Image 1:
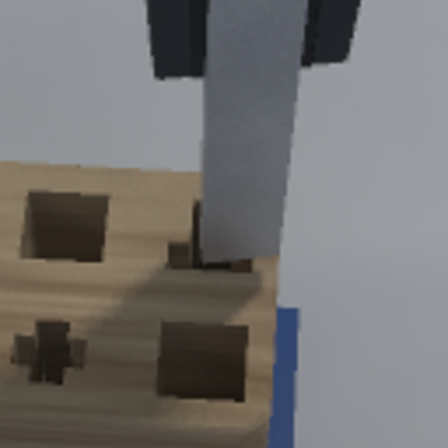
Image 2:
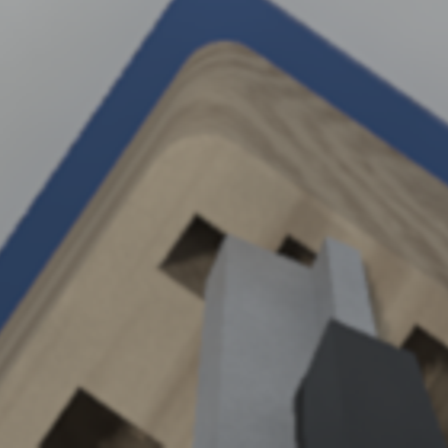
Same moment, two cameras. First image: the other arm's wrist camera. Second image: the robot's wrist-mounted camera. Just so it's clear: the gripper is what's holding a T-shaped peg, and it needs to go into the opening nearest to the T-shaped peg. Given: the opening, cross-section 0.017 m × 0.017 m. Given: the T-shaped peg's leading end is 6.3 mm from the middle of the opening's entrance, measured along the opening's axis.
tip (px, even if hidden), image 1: (235, 229)
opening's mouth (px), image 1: (211, 234)
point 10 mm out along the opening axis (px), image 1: (212, 203)
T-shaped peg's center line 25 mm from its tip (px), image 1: (240, 146)
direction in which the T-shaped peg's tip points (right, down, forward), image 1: [0.00, 0.37, 0.93]
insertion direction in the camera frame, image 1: [0.00, 0.40, 0.92]
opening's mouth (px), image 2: (233, 281)
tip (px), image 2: (275, 281)
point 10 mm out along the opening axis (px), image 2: (230, 311)
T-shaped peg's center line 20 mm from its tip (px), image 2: (278, 350)
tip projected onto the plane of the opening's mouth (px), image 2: (275, 263)
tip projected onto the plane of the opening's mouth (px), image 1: (234, 248)
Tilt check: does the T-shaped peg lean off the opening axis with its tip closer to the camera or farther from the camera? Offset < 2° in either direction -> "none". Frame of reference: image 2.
none
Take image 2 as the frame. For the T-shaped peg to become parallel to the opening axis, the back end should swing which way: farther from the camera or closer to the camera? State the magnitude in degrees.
1° closer
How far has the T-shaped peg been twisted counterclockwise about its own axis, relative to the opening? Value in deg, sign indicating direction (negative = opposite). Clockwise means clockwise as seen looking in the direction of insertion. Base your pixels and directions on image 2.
11
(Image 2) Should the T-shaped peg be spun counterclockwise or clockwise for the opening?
Clockwise
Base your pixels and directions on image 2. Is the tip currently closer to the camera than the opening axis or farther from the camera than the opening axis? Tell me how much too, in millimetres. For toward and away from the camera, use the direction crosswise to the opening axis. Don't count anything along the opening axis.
2.5 mm closer
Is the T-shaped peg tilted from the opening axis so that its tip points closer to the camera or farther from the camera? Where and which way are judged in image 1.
farther
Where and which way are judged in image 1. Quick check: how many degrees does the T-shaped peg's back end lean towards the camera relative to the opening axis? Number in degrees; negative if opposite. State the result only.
2
